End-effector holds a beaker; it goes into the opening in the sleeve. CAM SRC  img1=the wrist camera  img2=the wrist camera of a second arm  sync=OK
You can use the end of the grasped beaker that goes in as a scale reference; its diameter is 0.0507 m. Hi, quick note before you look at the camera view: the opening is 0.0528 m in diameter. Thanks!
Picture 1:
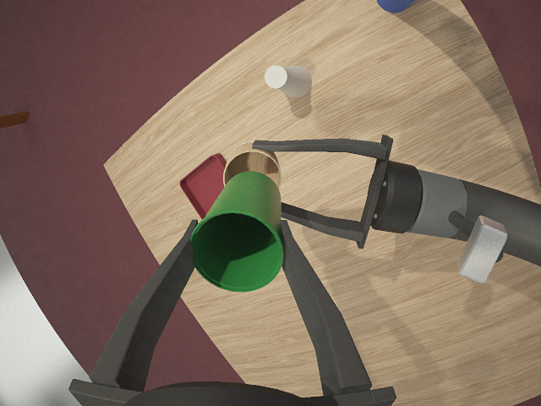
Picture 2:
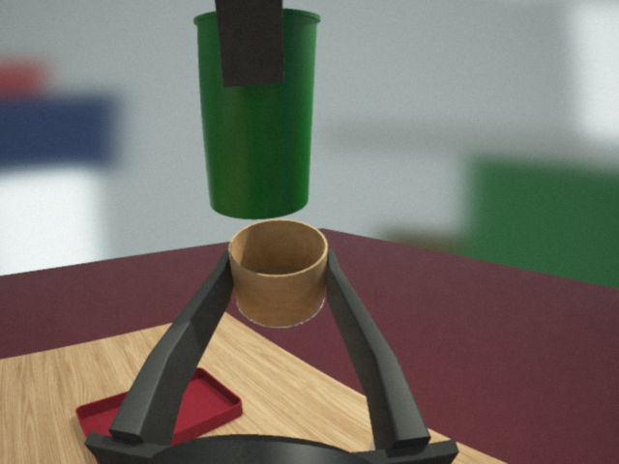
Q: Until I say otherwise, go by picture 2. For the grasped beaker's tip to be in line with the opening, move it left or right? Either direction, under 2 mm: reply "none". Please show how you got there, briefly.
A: Tip at (259, 198), opening at (277, 244)
Gap along the axis ≈ 29.1 mm
Pushed straight in, it lands at (262, 245)
Its miss has a component of 15.8 px left
Scale that way ≈ 1.8 px/mm
Offset = 15.8 / 1.8 = 8.8 mm
Answer: Right
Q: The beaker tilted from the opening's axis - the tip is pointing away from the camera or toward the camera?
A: Toward
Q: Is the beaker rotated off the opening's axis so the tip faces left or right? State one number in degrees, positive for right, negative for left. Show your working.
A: Tip at (259, 198)
50 mm back along its center line: (256, 100)
If it were straight, that would be at (254, 101)
The difference has a component of 2.3 px right
At about 2.17 px/mm, that's 2.3 / 2.17 = 1.1 mm
Its back end leans asin(1.1 / 50) = 1° that way, so its tip points left
Answer: -1
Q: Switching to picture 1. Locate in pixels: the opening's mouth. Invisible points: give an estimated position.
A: (252, 178)
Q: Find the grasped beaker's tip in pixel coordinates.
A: (251, 199)
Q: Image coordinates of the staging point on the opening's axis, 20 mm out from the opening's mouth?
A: (252, 186)
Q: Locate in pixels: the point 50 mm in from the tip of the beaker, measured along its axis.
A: (243, 225)
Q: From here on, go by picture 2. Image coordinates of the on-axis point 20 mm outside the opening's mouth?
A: (276, 213)
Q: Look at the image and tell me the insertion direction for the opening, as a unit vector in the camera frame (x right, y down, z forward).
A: [-0.02, 0.83, 0.55]
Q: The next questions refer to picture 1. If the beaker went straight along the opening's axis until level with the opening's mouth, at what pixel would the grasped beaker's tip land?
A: (251, 187)
